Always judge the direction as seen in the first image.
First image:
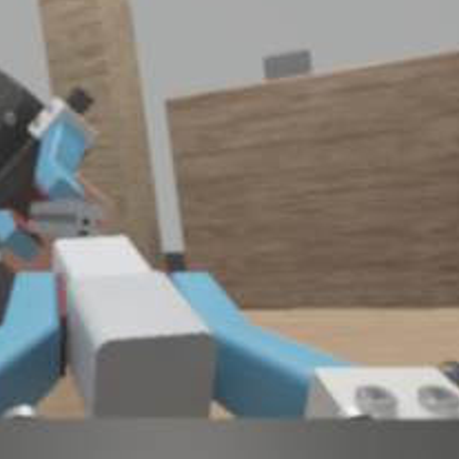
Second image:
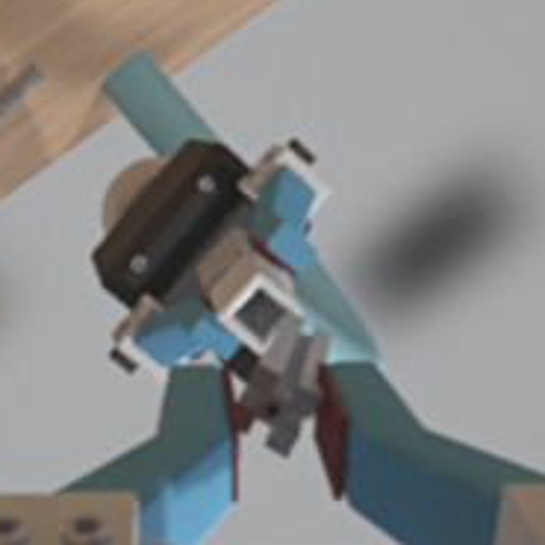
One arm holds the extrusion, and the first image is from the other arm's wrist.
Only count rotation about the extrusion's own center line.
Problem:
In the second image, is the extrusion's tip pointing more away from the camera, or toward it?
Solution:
away
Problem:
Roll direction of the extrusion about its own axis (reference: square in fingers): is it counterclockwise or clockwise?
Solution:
counterclockwise
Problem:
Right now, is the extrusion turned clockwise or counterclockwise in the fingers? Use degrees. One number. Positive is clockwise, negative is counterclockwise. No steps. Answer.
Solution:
-29
